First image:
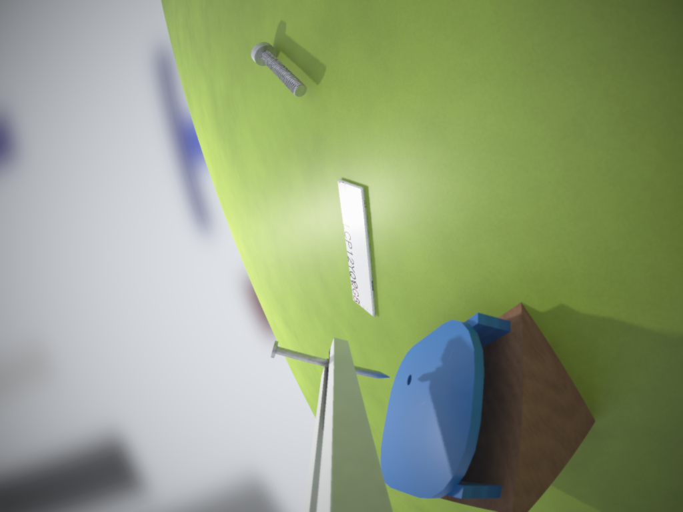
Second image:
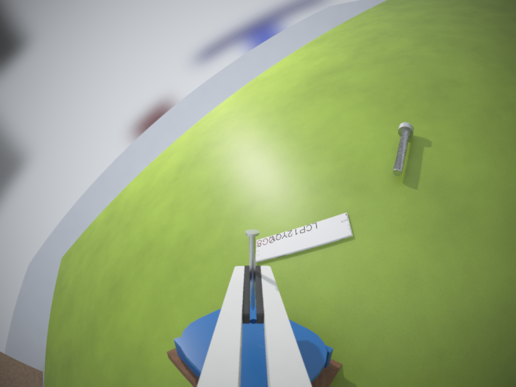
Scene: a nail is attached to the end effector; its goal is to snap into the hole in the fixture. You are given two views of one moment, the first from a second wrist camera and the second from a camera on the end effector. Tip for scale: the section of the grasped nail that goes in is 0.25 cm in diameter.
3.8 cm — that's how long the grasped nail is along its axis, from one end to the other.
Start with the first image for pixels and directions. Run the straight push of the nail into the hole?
Yes. It's lined up and straight, so slide it straight in.
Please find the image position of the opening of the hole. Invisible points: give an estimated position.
(409, 379)
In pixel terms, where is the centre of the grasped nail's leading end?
(389, 377)
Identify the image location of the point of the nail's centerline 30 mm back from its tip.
(299, 356)
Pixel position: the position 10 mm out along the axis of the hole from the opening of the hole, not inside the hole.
(381, 373)
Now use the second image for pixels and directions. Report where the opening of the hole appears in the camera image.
(253, 321)
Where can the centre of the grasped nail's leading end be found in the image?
(253, 310)
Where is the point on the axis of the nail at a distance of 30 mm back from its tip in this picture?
(252, 251)
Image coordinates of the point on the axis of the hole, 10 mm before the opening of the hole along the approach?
(253, 304)
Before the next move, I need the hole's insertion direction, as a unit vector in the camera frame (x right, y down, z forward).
[0.00, 0.99, 0.17]
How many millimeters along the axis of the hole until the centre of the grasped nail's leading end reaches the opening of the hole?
7.0 mm
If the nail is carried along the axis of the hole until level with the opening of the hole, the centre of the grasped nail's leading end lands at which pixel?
(253, 322)
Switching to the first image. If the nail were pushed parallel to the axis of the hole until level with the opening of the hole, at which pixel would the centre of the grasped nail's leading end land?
(409, 381)
